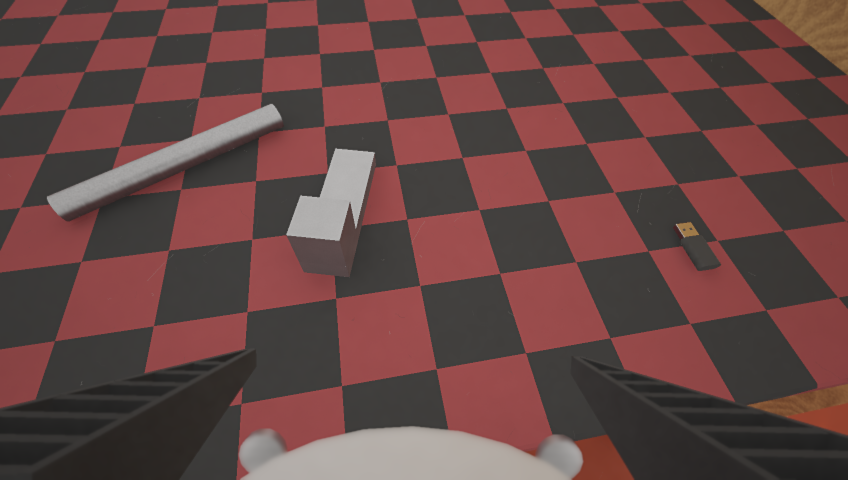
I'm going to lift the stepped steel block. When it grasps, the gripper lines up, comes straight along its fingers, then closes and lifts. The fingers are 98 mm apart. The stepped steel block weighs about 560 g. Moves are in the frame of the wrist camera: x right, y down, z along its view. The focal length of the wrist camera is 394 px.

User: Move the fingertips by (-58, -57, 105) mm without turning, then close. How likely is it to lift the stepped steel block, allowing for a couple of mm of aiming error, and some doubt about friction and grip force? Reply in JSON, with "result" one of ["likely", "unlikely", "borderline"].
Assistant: {"result": "unlikely"}

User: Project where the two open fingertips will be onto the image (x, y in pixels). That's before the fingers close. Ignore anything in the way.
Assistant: (232, 203) and (403, 208)

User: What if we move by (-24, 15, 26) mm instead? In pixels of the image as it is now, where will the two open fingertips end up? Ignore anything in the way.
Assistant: (220, 376) and (481, 382)

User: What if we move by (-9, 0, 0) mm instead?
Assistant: (228, 357) and (543, 364)

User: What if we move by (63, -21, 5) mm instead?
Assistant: (457, 288) and (756, 295)

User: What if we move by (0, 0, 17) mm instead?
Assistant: (277, 342) and (552, 349)

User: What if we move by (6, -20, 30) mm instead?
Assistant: (304, 281) and (557, 288)

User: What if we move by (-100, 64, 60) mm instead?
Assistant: (95, 456) and (308, 460)

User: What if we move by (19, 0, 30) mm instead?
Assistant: (339, 334) and (591, 340)

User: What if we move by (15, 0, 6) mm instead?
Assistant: (310, 351) and (609, 358)
